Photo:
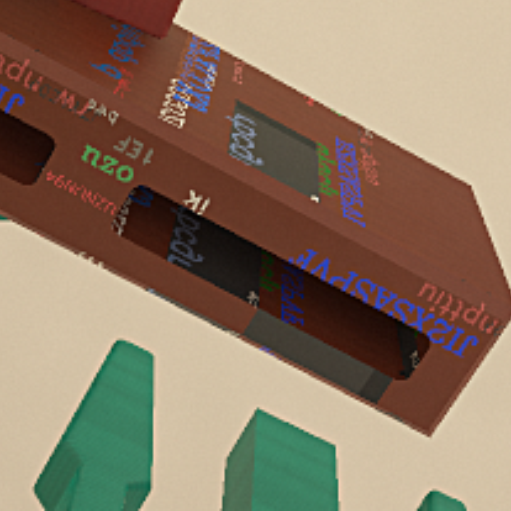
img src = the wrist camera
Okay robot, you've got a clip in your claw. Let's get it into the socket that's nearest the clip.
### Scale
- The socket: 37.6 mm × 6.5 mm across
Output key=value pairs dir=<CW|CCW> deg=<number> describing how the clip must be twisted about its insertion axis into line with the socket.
dir=CW deg=2
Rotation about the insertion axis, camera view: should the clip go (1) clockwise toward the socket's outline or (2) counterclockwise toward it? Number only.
1
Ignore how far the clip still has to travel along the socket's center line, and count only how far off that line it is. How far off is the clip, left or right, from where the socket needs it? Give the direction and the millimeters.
1.1 mm right
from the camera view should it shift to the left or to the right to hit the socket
to the left
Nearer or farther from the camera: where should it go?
farther
